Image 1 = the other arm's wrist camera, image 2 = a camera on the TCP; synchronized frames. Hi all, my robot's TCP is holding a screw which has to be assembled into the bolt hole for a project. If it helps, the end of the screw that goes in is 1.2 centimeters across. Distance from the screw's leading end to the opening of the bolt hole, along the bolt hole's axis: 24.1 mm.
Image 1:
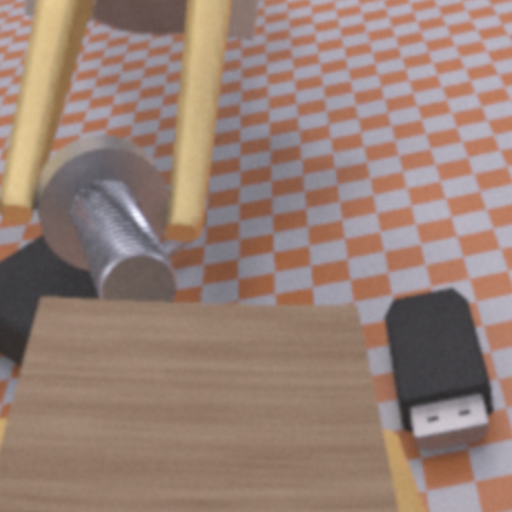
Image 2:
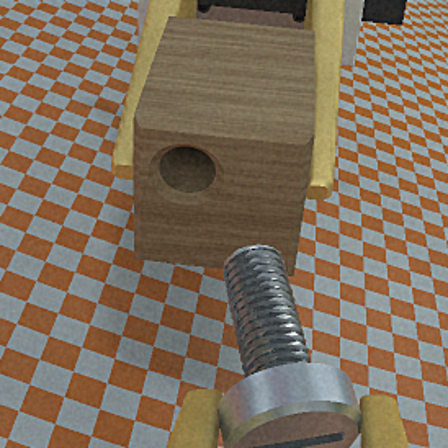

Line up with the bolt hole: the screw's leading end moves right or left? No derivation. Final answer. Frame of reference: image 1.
Right
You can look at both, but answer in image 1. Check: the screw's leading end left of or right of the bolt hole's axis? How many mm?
Left, 15.9 mm
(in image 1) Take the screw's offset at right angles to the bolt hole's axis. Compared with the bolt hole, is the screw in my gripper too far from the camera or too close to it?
It's too far from the camera.
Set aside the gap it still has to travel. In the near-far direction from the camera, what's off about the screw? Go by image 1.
It's too far from the camera.
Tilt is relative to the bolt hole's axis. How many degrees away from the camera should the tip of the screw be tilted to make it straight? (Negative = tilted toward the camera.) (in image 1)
5.6°
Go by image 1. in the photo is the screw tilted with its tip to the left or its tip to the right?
right
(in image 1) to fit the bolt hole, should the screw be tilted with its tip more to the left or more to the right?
left
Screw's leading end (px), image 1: (138, 288)
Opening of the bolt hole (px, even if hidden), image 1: (253, 381)
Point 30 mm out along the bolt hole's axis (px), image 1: (248, 264)
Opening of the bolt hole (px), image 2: (186, 175)
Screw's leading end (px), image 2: (252, 264)
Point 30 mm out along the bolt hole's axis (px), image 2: (165, 271)
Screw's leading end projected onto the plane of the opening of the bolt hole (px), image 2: (260, 187)
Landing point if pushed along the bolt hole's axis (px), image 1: (126, 385)
